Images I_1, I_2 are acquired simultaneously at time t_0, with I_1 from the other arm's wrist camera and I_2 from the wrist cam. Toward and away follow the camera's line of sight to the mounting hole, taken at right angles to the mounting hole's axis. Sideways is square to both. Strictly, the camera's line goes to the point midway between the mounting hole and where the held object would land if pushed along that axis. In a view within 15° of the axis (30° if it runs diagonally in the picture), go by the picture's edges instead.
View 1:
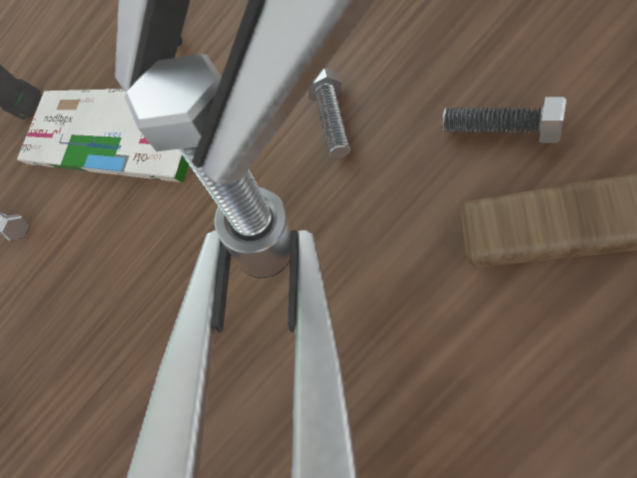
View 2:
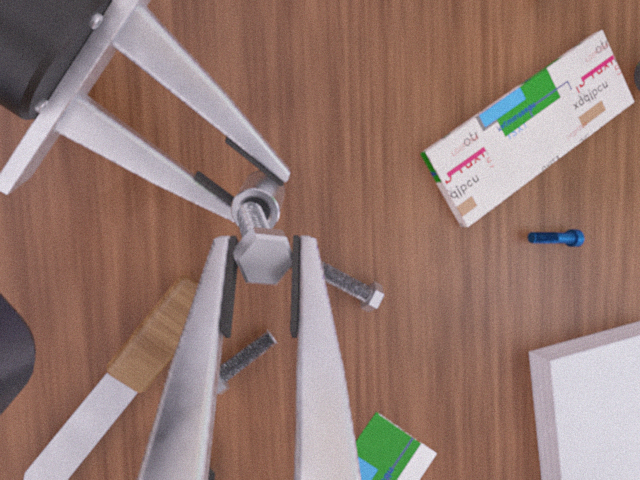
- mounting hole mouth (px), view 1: [250, 218]
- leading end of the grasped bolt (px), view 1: [252, 219]
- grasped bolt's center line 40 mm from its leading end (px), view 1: [175, 92]
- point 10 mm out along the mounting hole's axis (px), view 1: [244, 202]
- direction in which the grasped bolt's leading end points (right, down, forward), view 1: [0.19, 0.49, 0.85]
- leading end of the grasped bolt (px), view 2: [249, 214]
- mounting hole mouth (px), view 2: [255, 212]
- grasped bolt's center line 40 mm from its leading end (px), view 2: [265, 259]
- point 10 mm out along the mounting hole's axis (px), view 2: [250, 221]
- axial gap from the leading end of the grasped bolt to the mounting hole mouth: 2.5 mm
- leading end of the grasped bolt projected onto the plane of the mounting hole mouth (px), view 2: [250, 211]
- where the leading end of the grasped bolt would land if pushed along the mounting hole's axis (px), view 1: [254, 222]

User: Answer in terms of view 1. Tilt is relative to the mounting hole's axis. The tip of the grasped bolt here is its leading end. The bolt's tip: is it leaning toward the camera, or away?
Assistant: toward

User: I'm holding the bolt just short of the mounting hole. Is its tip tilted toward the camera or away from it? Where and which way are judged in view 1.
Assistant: Toward the camera.

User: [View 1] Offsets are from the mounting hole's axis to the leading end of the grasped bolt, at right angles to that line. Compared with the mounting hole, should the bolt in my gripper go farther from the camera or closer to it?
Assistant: It should go farther from the camera.

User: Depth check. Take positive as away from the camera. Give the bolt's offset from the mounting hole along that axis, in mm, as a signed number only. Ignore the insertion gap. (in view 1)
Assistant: -1.5

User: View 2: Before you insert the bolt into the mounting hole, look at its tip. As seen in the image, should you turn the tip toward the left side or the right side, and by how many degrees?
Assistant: The right side, 14 degrees

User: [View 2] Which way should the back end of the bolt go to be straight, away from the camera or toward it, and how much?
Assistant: Away from the camera, 7 degrees.

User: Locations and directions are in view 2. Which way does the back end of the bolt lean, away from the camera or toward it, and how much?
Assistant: Toward the camera, 7 degrees.
